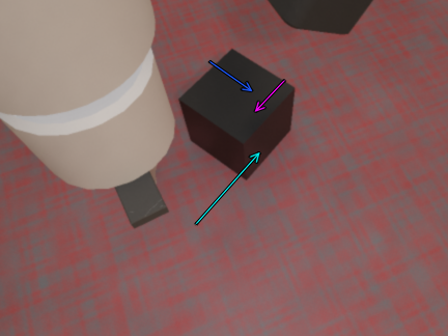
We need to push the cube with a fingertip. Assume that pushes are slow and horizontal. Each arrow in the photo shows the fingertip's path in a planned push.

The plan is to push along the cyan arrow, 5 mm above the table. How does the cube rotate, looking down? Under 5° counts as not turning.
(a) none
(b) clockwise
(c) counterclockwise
c
